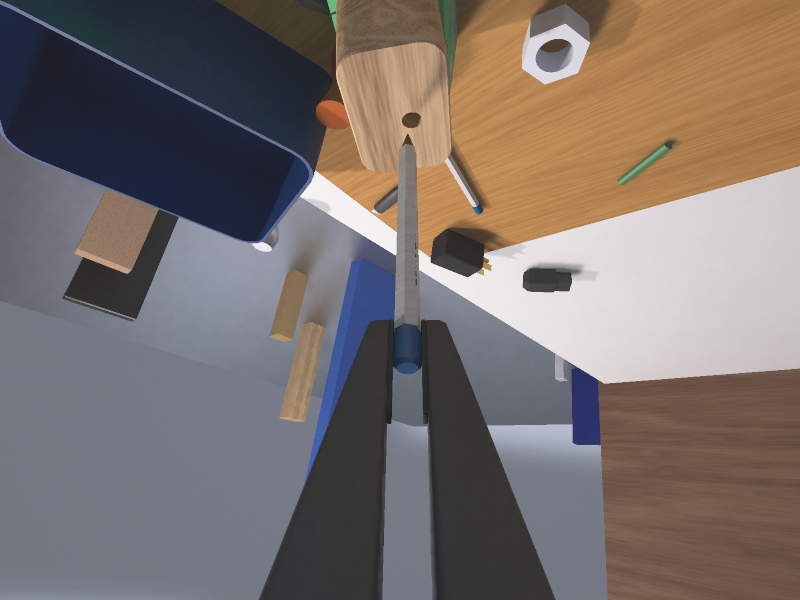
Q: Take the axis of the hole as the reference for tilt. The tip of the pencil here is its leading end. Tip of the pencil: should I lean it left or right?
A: Left.
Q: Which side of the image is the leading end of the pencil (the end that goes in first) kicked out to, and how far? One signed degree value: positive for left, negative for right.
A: -3°
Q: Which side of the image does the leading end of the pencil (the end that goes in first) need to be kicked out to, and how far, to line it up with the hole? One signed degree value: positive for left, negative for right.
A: 3°
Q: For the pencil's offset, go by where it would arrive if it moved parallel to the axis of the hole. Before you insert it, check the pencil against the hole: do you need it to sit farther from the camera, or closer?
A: Closer
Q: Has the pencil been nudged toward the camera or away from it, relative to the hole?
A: Away from it
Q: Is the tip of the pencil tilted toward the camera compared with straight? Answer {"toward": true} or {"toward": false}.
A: {"toward": false}
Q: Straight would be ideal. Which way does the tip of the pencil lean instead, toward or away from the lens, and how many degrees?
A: Away from the lens, 16°
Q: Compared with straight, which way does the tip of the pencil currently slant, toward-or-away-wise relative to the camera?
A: Away from the camera
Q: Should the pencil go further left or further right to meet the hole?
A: right
